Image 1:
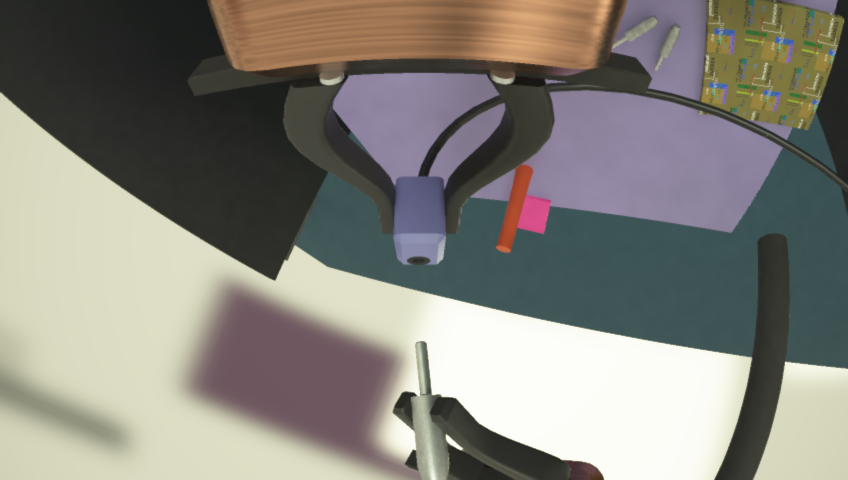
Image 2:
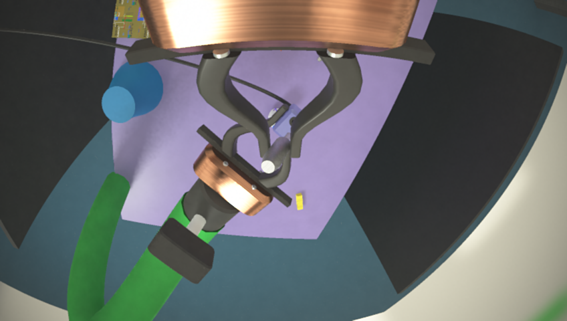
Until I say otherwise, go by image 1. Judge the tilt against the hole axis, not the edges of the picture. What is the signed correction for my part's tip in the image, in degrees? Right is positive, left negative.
6°
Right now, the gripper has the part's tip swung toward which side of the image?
Left
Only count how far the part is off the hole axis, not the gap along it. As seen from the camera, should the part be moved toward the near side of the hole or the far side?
far
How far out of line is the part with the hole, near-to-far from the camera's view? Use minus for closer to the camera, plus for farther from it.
-2.0 mm
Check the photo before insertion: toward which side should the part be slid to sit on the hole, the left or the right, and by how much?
The left, 0.8 mm
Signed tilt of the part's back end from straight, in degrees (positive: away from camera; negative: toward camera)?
-5°
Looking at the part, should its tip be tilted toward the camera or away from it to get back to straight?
toward
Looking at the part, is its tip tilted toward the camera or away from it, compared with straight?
away
